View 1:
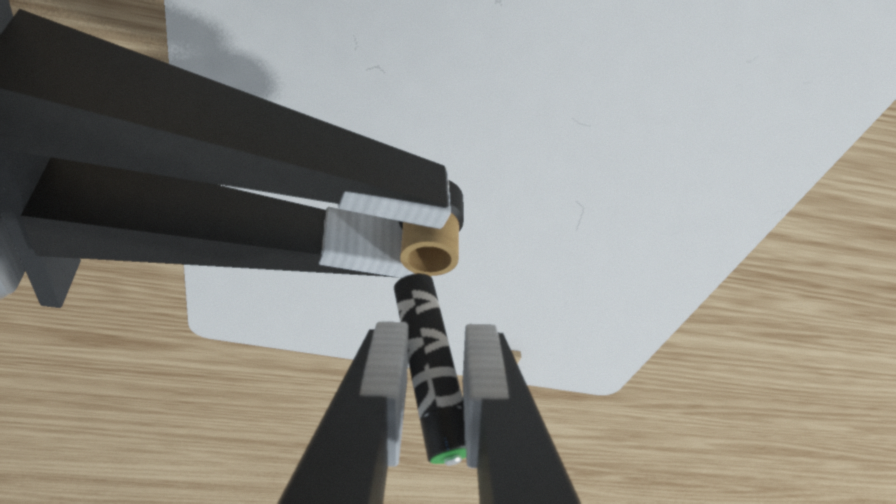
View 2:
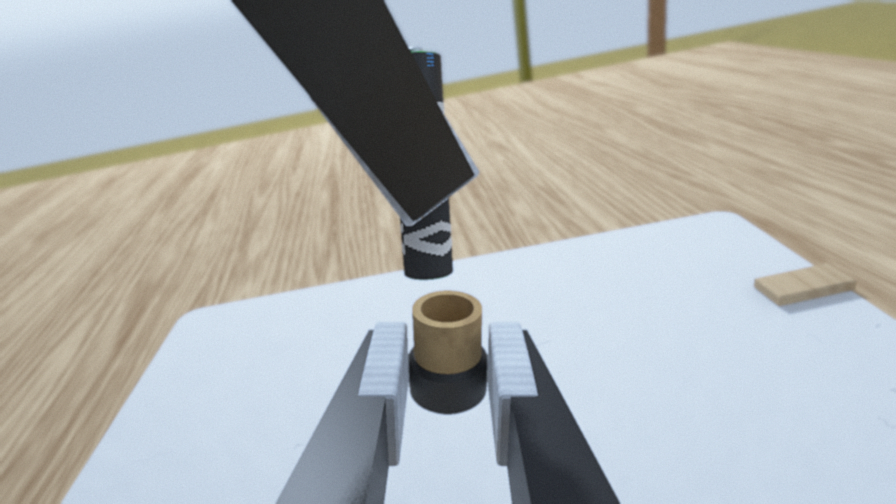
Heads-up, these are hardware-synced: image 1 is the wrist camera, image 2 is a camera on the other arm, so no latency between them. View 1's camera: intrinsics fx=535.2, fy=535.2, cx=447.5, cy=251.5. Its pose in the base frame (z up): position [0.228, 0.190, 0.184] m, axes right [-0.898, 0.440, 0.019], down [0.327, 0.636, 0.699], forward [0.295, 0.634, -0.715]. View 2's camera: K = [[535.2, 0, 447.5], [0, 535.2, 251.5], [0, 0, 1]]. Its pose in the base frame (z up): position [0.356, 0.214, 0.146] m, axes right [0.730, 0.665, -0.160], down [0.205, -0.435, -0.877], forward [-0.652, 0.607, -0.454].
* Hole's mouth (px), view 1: (429, 259)
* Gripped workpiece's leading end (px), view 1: (413, 283)
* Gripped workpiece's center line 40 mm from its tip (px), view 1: (448, 438)
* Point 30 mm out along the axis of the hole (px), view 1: (425, 358)
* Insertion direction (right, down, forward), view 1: [0.01, -0.80, 0.60]
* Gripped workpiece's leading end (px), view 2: (428, 274)
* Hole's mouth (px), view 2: (447, 307)
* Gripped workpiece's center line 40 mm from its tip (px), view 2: (415, 76)
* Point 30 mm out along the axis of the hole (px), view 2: (445, 183)
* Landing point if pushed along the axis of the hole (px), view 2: (430, 320)
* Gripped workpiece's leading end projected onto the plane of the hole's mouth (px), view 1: (415, 247)

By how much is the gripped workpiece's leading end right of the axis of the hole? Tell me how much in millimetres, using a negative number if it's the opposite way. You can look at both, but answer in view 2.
-3.9

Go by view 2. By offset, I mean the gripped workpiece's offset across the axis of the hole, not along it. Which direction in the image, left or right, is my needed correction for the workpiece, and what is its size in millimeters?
Right, 3.9 mm

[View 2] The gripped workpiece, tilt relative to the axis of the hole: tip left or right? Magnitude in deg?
Right, 2°

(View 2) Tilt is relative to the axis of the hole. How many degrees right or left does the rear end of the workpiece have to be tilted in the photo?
2° right.

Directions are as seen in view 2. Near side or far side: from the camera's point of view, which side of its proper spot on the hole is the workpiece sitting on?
Near side

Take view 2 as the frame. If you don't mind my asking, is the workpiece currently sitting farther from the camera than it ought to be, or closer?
closer

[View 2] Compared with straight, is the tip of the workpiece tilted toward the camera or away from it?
The tip is tilted 14° toward the camera.

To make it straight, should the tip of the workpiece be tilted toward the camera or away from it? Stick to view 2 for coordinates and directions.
The tip should be tilted 14° away from the camera.

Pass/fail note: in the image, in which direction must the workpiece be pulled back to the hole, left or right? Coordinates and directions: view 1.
Right

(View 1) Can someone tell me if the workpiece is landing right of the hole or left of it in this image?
It's landing left of it.
